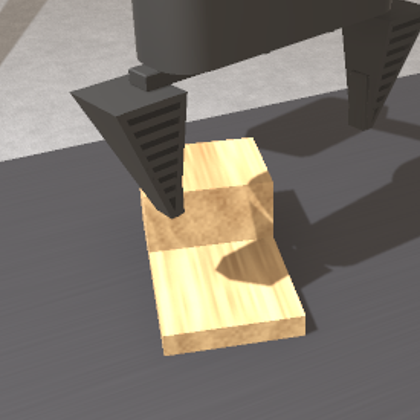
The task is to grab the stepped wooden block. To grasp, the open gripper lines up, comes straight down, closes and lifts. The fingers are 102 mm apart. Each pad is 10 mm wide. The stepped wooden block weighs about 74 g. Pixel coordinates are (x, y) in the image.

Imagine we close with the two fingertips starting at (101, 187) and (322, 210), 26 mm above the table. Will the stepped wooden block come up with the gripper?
Yes
